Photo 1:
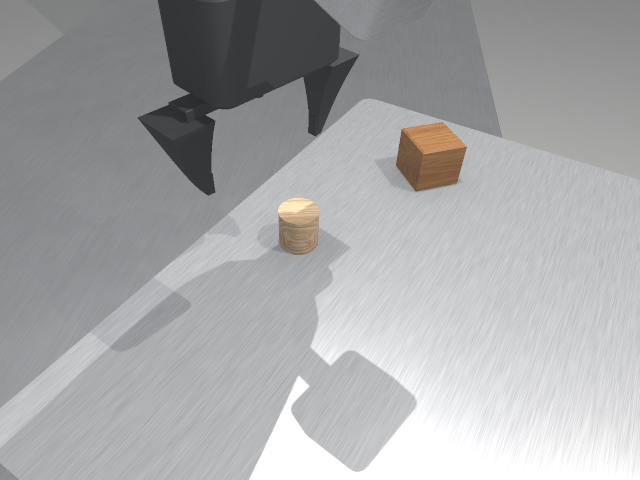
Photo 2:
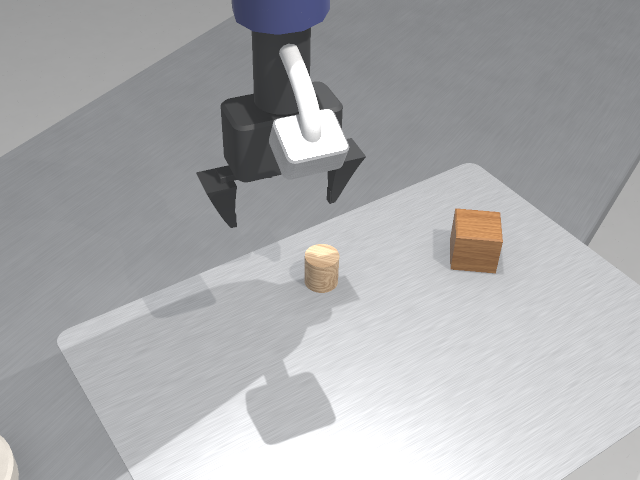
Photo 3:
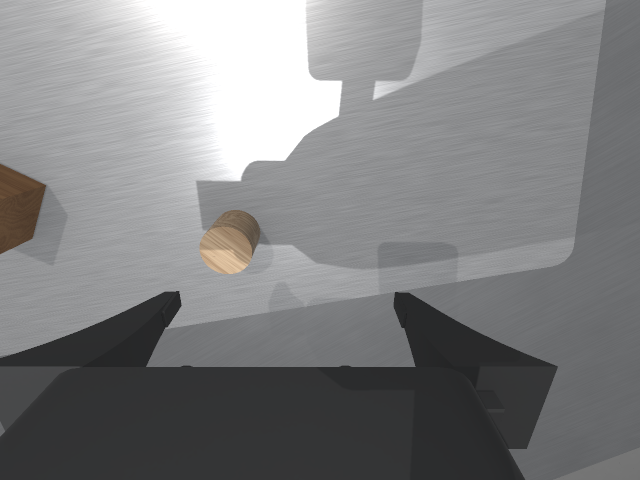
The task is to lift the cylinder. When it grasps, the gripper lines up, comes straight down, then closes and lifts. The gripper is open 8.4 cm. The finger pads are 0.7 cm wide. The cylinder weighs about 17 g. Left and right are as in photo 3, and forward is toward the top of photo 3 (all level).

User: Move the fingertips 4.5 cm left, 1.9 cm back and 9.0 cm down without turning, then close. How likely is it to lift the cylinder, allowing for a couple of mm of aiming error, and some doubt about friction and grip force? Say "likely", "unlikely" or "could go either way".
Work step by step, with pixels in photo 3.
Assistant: Open fingertips: (168, 247) and (295, 248)
Their height above the table: 2.1 cm
Way in: clear.
The fingers overlap it by 1.3 cm from their tips.
Width at the pads: 3.2 cm
Once gripped, the pads press on it about 5° from head-on.
Weight: about 17 g
Center of mass: (232, 240), 0.4 cm horizontally from the middle of where it's gripped
The pads can hold that.
Answer: likely

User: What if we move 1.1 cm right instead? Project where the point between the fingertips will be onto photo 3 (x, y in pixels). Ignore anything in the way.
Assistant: (315, 298)

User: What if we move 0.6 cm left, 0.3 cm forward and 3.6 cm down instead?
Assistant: (280, 253)

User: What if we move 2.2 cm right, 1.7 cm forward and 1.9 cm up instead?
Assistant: (350, 287)

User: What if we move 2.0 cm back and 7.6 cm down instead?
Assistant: (298, 258)
